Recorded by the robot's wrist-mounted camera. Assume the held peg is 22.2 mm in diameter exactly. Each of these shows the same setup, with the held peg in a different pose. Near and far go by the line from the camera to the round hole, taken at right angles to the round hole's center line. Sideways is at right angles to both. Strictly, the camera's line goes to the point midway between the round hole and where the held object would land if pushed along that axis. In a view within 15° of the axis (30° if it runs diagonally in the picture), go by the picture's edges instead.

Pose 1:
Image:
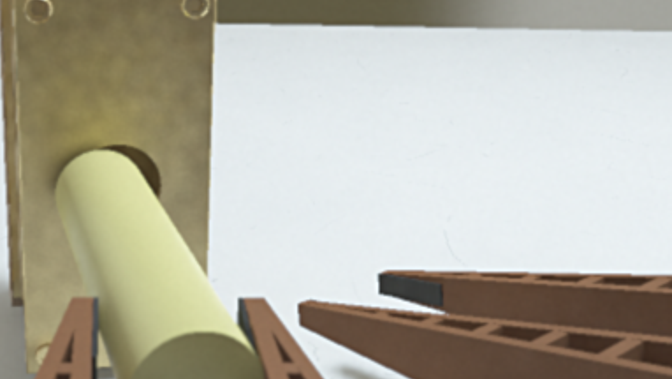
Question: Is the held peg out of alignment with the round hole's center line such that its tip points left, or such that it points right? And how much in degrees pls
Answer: 0 degrees
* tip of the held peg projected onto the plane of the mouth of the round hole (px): (98, 190)

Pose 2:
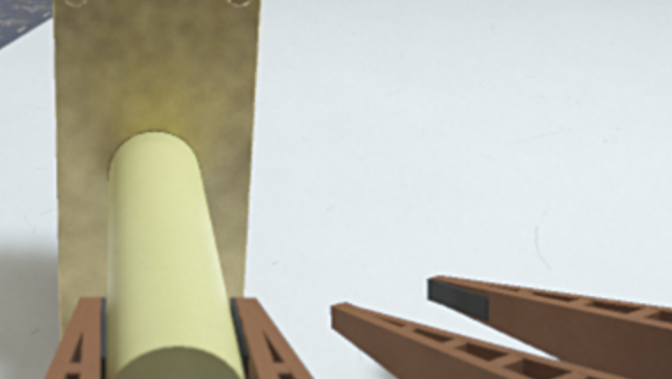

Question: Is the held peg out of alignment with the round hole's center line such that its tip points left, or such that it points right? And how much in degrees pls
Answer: 0 degrees

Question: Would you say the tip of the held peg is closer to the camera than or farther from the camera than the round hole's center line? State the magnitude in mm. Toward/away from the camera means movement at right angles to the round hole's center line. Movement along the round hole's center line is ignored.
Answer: 0.0 mm
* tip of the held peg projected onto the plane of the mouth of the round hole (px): (154, 173)

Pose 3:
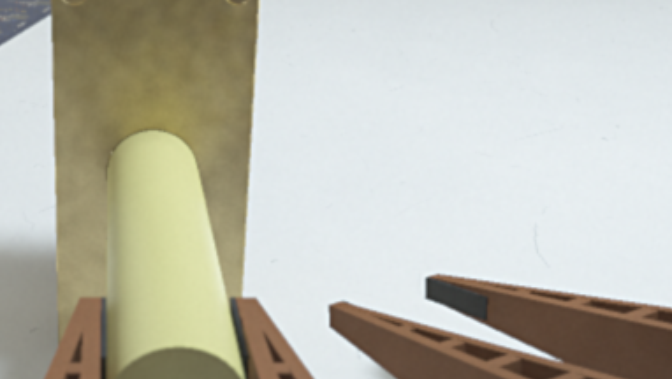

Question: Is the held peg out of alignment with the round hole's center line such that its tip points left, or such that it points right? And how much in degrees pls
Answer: 0 degrees

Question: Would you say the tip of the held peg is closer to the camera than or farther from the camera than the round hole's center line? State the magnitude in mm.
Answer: 0.0 mm
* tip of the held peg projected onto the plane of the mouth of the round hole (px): (152, 172)

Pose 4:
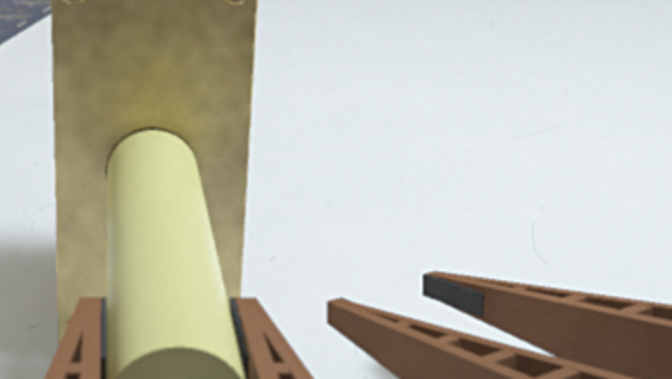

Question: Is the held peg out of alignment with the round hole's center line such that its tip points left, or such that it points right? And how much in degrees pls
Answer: 0 degrees

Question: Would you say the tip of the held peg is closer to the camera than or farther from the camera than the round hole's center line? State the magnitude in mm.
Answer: closer, 0.1 mm
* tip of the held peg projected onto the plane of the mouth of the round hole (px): (151, 169)

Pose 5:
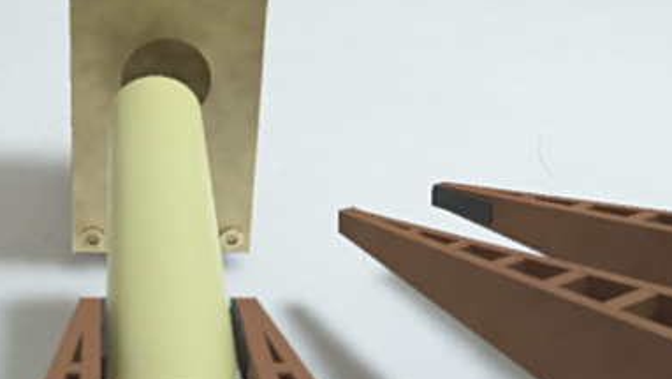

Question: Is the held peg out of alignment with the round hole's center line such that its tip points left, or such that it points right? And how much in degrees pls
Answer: right, 1 degree

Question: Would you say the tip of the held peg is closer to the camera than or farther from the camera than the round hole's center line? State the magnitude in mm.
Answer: farther, 3.1 mm
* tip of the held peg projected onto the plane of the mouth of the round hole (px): (152, 95)
